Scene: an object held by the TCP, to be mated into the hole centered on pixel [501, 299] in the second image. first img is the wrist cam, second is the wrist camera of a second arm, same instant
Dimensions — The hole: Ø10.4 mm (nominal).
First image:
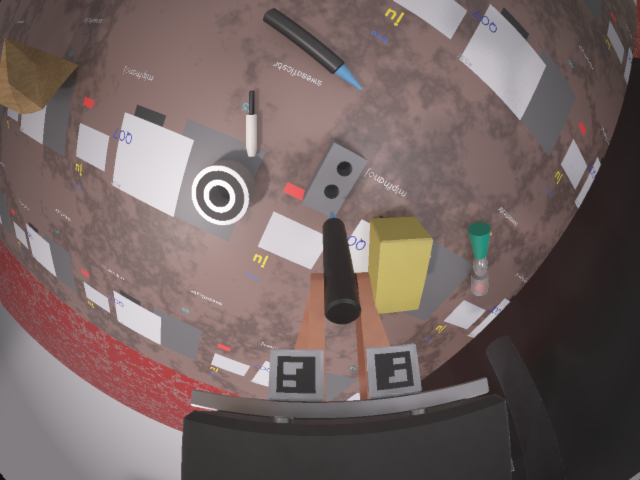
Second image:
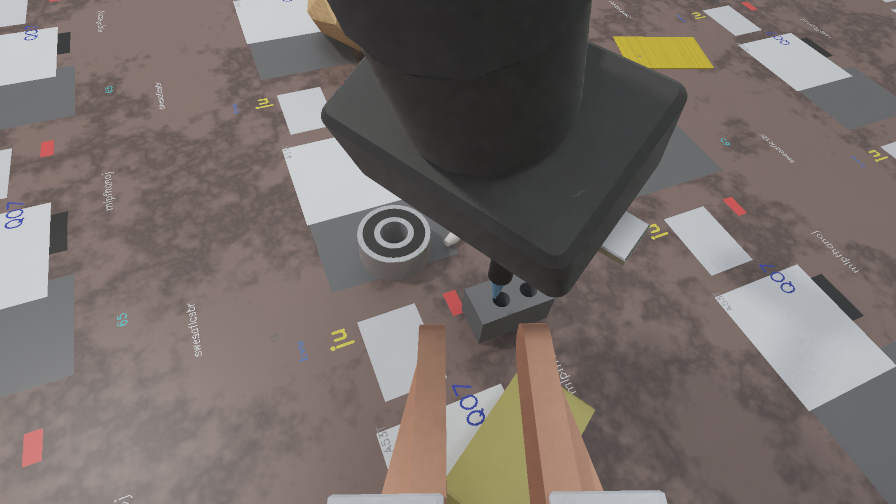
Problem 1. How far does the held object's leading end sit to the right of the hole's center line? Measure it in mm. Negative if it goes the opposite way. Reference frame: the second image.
-4
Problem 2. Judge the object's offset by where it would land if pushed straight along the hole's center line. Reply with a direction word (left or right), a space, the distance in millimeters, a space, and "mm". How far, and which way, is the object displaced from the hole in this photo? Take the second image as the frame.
left 4 mm
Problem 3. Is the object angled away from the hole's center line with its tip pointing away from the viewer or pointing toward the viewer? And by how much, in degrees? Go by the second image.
0°
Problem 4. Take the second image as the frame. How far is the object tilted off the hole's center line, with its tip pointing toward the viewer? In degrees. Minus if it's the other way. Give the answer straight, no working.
0
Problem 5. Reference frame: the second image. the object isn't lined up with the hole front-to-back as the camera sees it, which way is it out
forward, toward the camera
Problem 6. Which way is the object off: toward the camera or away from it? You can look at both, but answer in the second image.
Toward the camera, 9 mm.
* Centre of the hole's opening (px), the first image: (331, 191)
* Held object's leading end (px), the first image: (331, 212)
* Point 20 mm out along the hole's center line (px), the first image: (333, 201)
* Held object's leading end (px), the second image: (494, 297)
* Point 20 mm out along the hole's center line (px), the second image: (506, 280)
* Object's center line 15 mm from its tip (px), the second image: (498, 282)
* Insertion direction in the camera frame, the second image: [-0.05, 0.59, 0.81]
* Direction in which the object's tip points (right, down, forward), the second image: [-0.05, 0.59, 0.81]
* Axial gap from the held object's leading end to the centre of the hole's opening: 14 mm
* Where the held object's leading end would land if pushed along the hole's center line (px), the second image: (491, 309)
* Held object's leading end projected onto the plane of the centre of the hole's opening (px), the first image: (331, 204)
